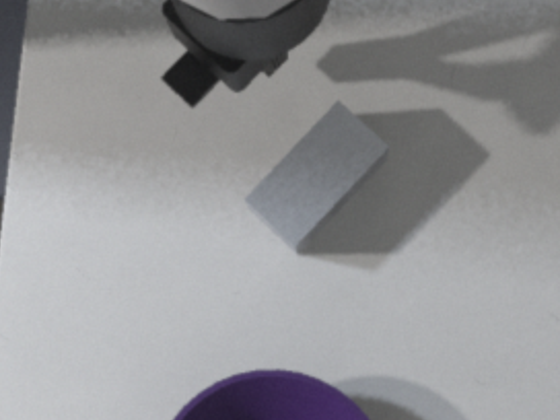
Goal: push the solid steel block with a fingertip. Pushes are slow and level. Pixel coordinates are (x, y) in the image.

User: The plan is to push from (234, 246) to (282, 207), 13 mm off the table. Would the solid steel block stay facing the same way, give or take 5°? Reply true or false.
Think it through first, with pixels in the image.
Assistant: In the image, it goes mostly right.
The center of mass is at (317, 179).
The push's line passes through the center of mass.
Pushing right, through the center of mass, slides it with almost no turn.
Answer: true
